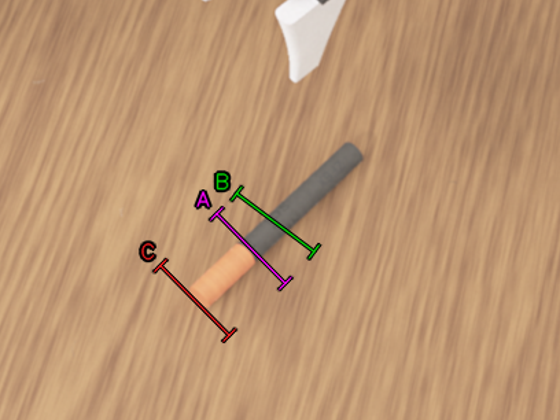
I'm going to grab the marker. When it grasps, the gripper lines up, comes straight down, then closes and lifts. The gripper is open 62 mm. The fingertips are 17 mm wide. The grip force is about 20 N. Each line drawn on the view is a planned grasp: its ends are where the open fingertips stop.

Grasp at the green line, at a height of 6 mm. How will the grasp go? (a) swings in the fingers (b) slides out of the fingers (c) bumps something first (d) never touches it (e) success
e
